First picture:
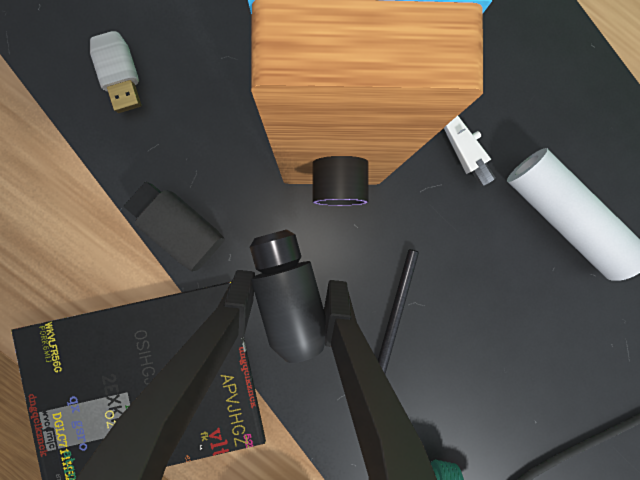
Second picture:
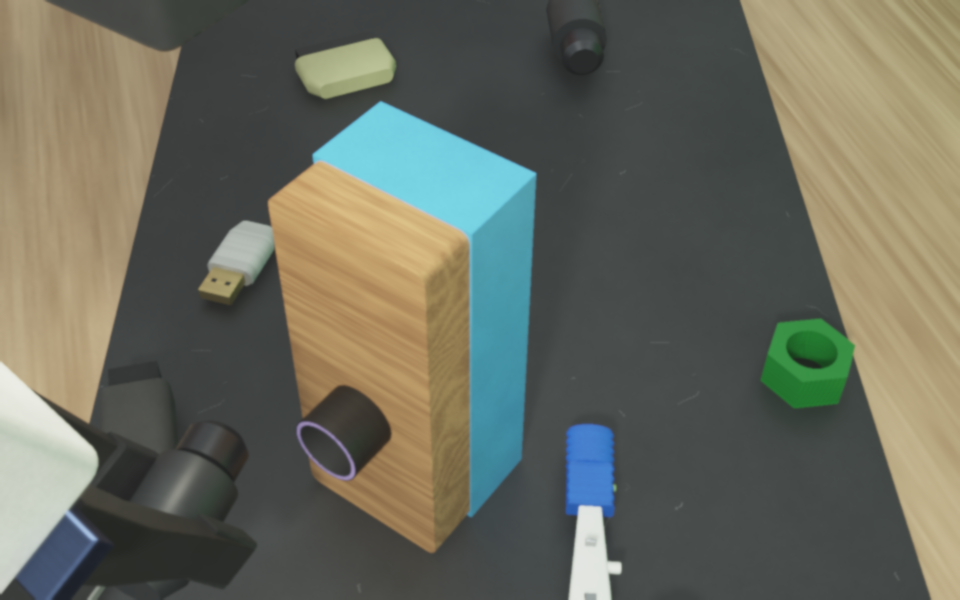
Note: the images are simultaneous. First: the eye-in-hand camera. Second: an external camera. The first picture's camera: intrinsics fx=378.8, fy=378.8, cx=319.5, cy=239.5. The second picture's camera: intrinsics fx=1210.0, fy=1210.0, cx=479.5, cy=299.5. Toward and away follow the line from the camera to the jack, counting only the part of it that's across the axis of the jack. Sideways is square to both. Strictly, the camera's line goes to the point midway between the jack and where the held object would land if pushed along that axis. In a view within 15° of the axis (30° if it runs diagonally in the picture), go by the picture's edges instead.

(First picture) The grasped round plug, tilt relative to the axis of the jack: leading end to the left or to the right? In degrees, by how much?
15.5 deg left
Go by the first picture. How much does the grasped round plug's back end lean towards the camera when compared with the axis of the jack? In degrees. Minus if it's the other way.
-3.2
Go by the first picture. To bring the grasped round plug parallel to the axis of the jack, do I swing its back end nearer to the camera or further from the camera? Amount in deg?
3.2 deg nearer
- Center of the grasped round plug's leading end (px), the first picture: (270, 233)
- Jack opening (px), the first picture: (340, 202)
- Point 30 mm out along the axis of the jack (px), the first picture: (340, 283)
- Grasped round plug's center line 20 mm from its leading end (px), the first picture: (285, 285)
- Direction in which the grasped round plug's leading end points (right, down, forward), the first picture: [-0.26, -0.96, -0.05]
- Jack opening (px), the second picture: (325, 451)
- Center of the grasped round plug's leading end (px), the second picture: (223, 435)
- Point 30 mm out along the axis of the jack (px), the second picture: (247, 529)
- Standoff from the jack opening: 11.7 mm
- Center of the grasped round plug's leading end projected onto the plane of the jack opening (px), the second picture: (253, 407)
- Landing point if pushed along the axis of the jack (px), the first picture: (270, 202)
